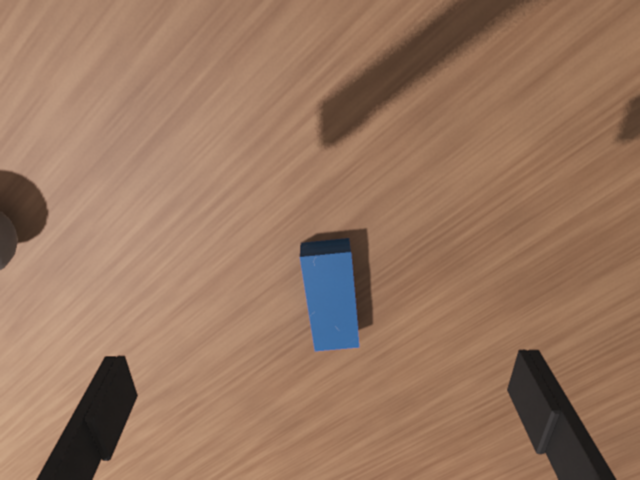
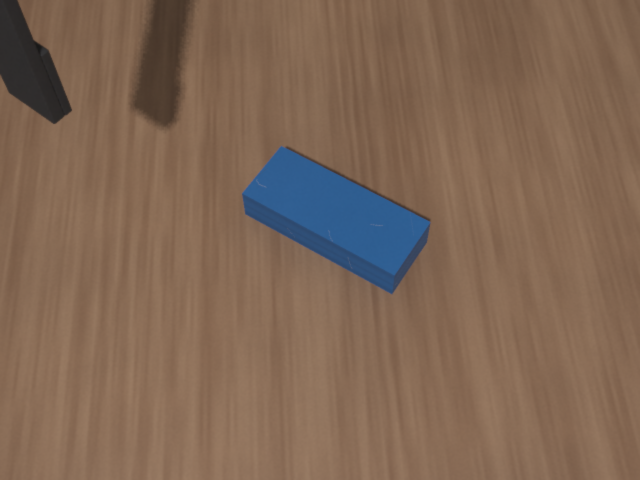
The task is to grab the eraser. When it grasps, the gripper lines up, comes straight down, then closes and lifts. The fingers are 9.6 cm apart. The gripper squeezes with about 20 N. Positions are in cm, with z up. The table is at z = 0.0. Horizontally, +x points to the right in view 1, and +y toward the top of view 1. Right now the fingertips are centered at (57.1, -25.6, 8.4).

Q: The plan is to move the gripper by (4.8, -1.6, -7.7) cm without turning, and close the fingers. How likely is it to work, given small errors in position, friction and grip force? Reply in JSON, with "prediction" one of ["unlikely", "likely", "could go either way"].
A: {"prediction": "unlikely"}

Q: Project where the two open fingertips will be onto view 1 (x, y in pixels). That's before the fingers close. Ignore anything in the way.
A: (319, 260) and (547, 257)
